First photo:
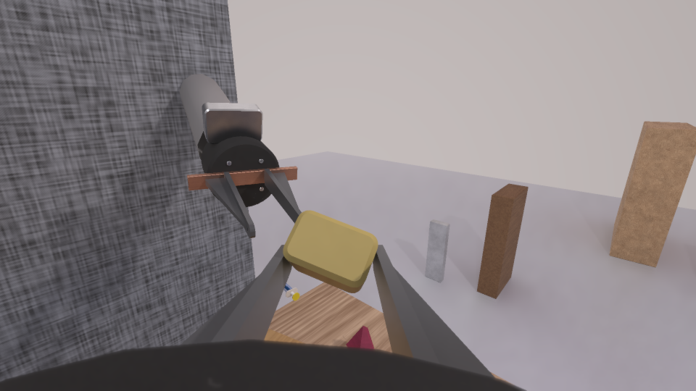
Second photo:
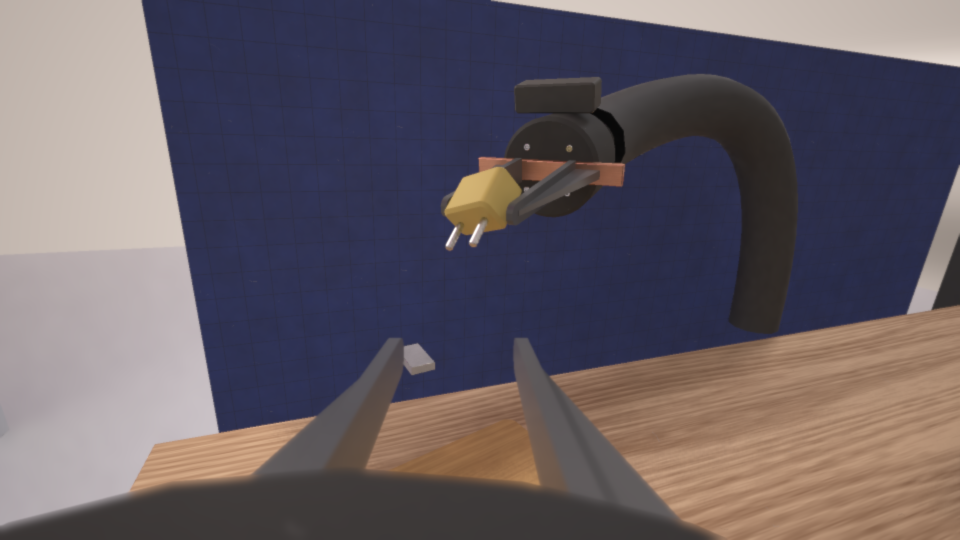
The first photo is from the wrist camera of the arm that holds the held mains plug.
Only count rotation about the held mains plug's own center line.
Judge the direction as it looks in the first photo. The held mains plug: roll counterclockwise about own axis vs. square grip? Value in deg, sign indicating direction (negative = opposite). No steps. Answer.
-22
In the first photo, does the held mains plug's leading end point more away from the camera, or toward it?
Away
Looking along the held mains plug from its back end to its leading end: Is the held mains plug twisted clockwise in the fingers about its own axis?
Yes
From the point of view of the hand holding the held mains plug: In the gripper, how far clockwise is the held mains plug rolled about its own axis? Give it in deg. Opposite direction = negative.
22
